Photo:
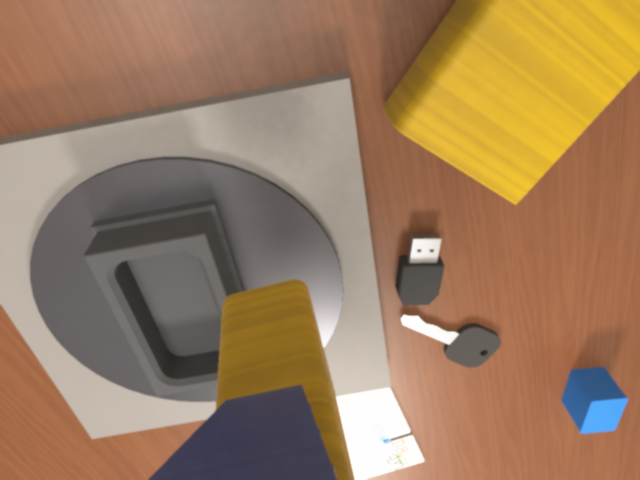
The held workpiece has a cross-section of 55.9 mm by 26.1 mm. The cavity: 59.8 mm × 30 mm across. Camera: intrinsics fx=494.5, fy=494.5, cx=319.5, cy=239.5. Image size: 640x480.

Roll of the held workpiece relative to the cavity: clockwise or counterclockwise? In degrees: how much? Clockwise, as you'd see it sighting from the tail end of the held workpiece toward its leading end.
Counterclockwise, 1°
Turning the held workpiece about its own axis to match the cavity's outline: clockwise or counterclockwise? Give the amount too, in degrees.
Clockwise, 1°
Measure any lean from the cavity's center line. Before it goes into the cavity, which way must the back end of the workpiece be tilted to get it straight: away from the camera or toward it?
The back end must be tilted 6° away from the camera.
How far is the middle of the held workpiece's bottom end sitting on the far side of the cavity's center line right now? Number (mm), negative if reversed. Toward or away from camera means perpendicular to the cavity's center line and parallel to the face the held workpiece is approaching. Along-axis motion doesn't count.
-14.7
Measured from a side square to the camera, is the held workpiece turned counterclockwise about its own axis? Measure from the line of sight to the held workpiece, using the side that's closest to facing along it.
Yes
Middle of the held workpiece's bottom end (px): [284, 358]
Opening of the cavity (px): [178, 324]
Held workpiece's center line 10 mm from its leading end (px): [286, 379]
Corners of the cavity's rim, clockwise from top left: [106, 267], [193, 251], [238, 372], [165, 385]
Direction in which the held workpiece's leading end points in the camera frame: [-0.14, -0.45, 0.88]
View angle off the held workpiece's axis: 40°
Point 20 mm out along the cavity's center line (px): [168, 364]
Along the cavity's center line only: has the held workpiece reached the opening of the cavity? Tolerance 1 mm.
No
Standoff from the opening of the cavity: 27.1 mm
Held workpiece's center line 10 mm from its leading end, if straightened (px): [284, 382]
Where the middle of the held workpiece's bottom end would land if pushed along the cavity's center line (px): [283, 303]
